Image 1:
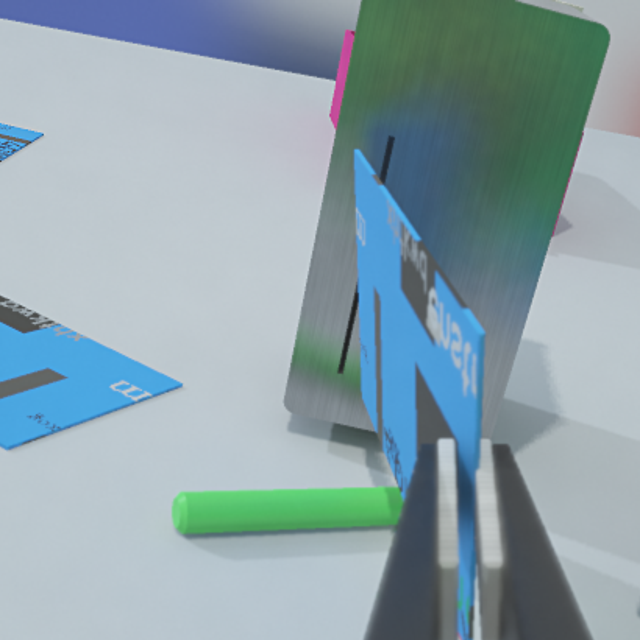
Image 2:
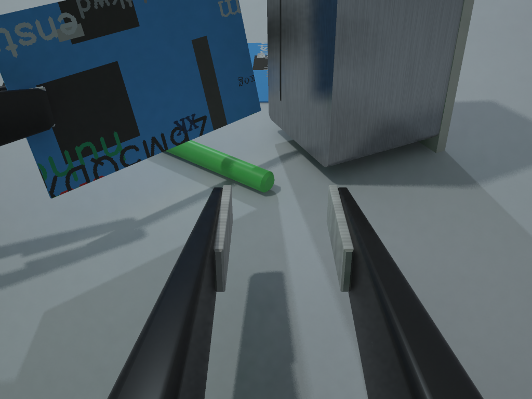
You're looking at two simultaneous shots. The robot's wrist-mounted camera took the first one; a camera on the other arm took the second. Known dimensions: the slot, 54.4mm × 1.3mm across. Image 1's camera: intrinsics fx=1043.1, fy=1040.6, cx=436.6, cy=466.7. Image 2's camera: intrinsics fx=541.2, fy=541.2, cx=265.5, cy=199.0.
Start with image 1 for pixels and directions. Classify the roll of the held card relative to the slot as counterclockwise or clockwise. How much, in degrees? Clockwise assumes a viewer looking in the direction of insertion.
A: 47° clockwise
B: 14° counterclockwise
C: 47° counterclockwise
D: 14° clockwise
B

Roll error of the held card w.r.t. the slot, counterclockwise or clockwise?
Counterclockwise

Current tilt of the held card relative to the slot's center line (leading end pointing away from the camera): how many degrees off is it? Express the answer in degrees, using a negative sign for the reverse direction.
-1

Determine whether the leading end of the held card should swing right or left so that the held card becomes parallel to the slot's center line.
Right

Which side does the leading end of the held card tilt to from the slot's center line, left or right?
Left
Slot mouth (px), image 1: [364, 261]
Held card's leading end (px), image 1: [360, 281]
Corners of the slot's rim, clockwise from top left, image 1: [387, 140], [394, 141], [343, 370], [338, 369]
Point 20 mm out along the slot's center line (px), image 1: [358, 289]
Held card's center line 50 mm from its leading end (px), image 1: [415, 392]
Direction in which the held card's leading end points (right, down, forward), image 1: [-0.25, -0.52, 0.82]
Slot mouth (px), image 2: [280, 34]
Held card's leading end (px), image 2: [246, 40]
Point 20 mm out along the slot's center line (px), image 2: [232, 43]
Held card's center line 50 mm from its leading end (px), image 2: [127, 79]
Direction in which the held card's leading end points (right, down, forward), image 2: [0.75, -0.40, 0.52]
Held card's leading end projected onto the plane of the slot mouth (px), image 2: [280, 34]
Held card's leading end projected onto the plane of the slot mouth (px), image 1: [364, 261]
